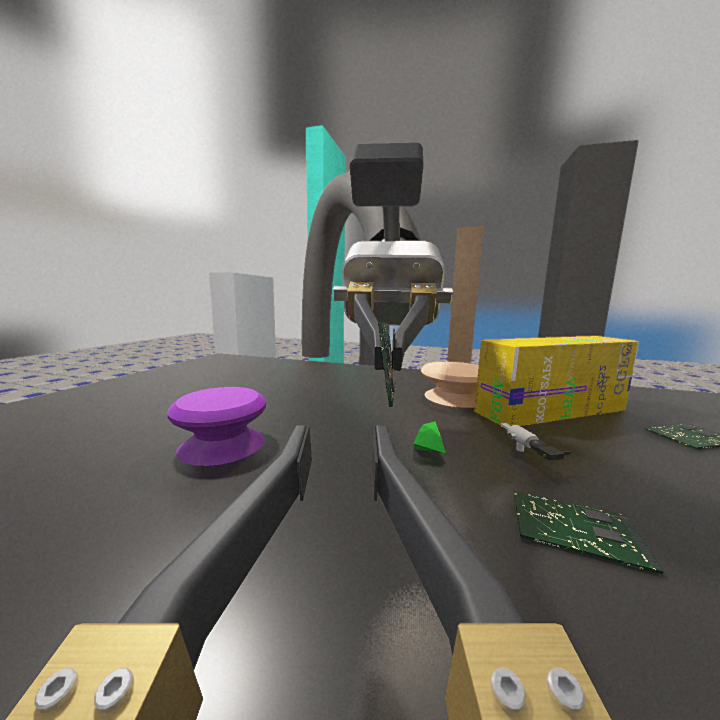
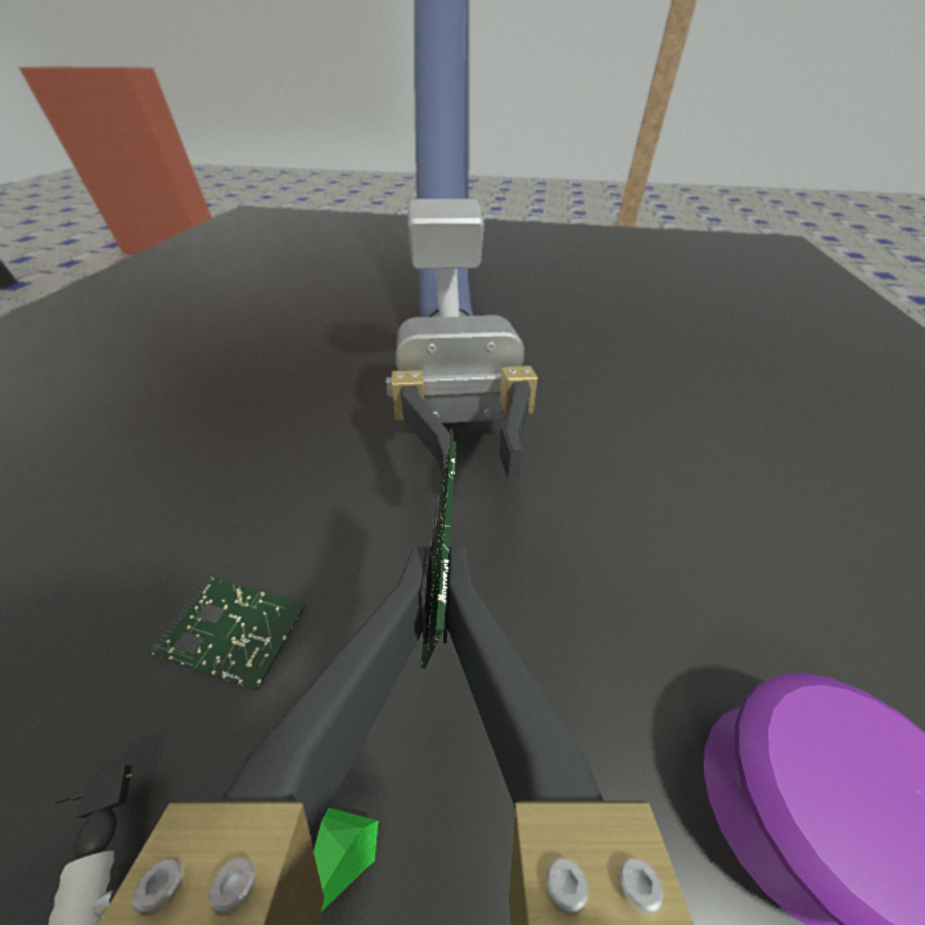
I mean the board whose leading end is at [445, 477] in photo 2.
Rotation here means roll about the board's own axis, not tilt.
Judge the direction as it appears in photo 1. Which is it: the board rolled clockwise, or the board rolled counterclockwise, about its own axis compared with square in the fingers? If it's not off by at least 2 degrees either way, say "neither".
counterclockwise
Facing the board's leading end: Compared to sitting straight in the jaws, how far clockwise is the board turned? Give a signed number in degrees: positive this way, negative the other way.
-10
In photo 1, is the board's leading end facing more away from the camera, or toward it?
toward
